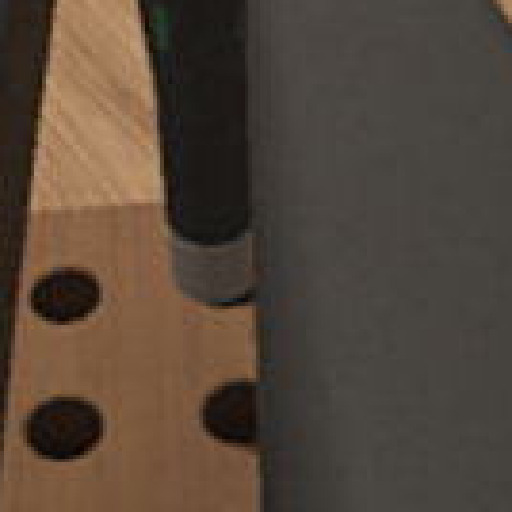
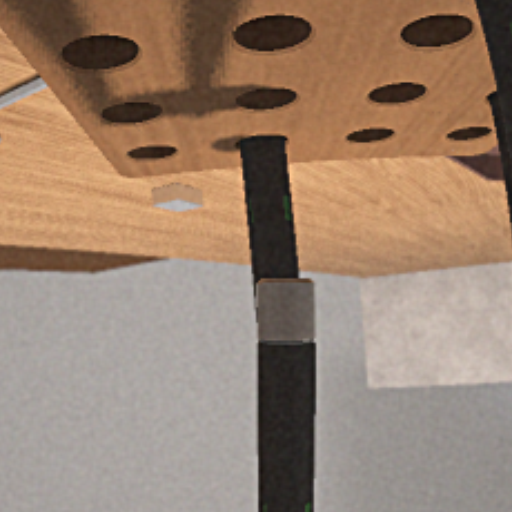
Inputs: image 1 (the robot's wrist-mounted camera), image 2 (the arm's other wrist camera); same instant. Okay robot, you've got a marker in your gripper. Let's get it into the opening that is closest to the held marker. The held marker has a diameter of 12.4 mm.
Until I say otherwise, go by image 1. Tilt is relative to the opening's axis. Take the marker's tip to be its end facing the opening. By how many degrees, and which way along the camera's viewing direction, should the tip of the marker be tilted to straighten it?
3° away from the camera
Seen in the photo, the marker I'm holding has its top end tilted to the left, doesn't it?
No
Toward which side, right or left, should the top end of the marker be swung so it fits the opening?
left
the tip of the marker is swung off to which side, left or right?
left
